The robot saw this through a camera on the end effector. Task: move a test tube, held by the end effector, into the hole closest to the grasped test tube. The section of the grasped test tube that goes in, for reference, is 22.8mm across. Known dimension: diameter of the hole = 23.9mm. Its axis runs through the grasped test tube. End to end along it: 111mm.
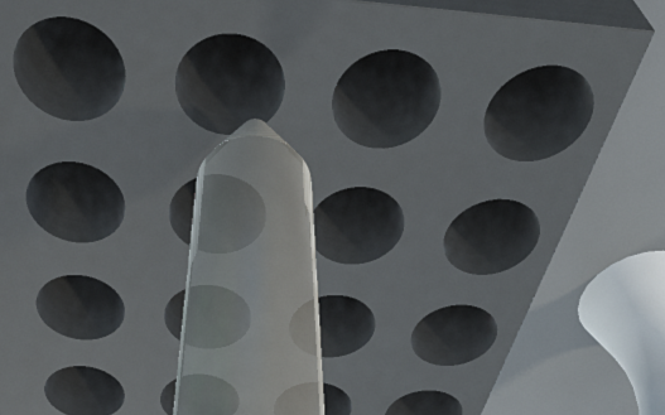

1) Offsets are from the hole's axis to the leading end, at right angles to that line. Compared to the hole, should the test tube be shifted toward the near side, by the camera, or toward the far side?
Toward the near side, 5.2 mm.

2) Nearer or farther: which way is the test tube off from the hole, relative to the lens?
Farther

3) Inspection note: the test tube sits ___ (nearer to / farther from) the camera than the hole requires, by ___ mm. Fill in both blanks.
Farther from, 5.2 mm

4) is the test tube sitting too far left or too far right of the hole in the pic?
too far right
